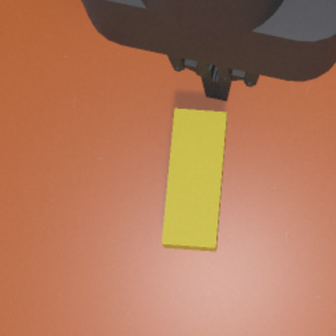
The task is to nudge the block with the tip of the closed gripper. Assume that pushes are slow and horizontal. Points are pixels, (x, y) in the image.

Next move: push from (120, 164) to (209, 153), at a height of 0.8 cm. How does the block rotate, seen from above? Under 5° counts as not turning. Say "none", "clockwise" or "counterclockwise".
clockwise
